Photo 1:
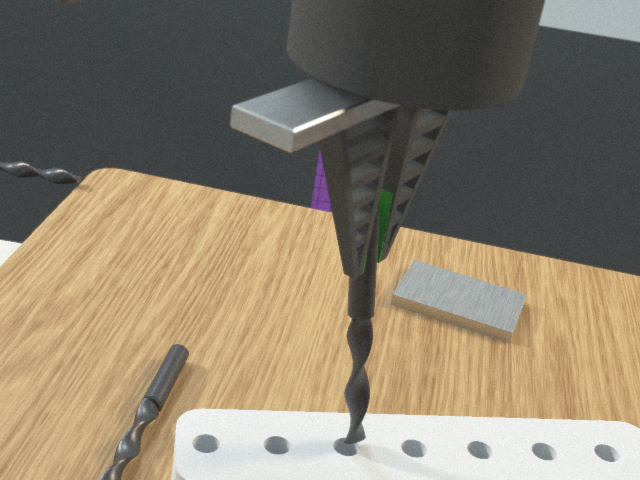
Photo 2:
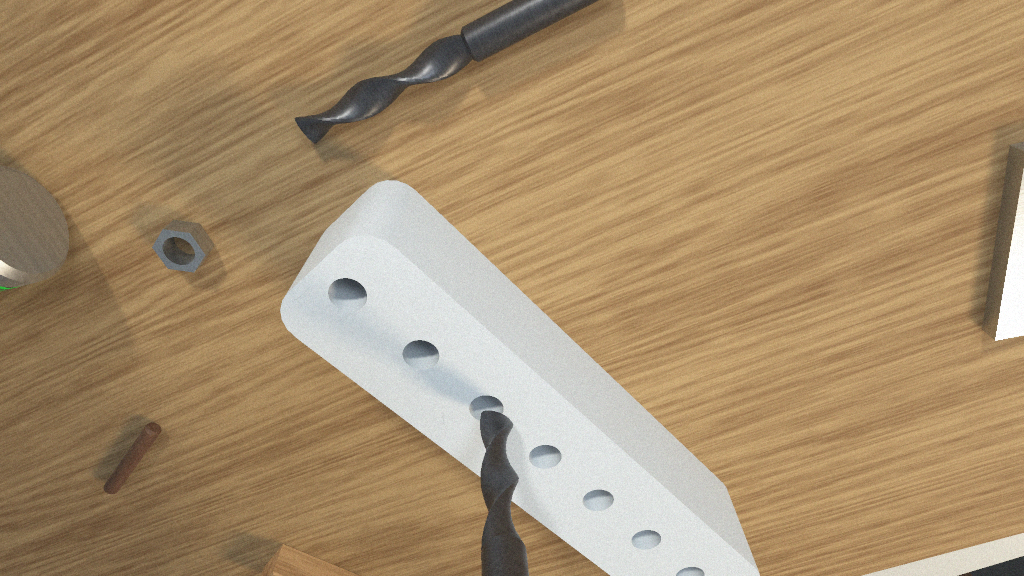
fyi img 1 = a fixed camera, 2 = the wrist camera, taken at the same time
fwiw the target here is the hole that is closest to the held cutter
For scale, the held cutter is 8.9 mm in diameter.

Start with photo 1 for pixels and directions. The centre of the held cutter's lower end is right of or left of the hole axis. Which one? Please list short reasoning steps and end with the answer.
Leading end at (355, 439), hole at (346, 446)
Gap along the axis ≈ 2.4 mm
Pushed straight in, it lands at (353, 444)
Its miss has a component of 6.9 px right
Scale that way ≈ 2.87 px/mm
Offset = 6.9 / 2.87 = 2.4 mm
Answer: right

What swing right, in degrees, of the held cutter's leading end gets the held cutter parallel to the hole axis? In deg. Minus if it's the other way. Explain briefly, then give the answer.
Leading end at (355, 439)
50 mm back along its center line: (361, 309)
If it were straight, that would be at (379, 321)
The difference has a component of 20.5 px left
At about 3.07 px/mm, that's 20.5 / 3.07 = 6.7 mm
Its rear end leans asin(6.7 / 50) = 8° that way, so its leading end points right
Answer: -8

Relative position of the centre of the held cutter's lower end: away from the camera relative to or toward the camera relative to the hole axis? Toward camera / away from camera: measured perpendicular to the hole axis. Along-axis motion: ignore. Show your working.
Photo 1: leading end at (355, 439), hole at (346, 446)
Photo 2: leading end at (496, 418), hole at (486, 408)
Let g be the gap along the axis, d the offset away from photo 1's camera, and s the offset to the right in photo 1
s ≈ 2.4 mm
In photo 1 it looks 3.0 mm out along the axis: 0.76 g + 0.66 d = 3.0
In photo 2 it looks 2.4 mm out along the axis: 0.66 g - 0.37 d + 0.66 s = 2.4
Solving: g = 2.3 mm, d = 1.9 mm
Answer: away

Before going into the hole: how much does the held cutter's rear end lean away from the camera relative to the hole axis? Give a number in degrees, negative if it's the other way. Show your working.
Leading end at (355, 439)
50 mm back along its center line: (361, 309)
If it were straight, that would be at (379, 321)
The difference has a component of 10.2 px away from the camera
At about 1.67 px/mm, that's 10.2 / 1.67 = 6.1 mm
Its rear end leans asin(6.1 / 50) = 7° that way, so its leading end points toward the camera
Answer: 7
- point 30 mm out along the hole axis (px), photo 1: (360, 378)
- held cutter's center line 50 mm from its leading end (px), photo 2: (504, 558)
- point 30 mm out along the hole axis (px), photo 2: (482, 496)
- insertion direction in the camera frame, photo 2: [0.00, -0.50, 0.86]
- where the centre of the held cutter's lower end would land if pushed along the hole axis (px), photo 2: (496, 412)

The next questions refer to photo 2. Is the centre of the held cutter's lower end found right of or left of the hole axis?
right

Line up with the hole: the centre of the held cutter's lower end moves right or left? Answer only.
left
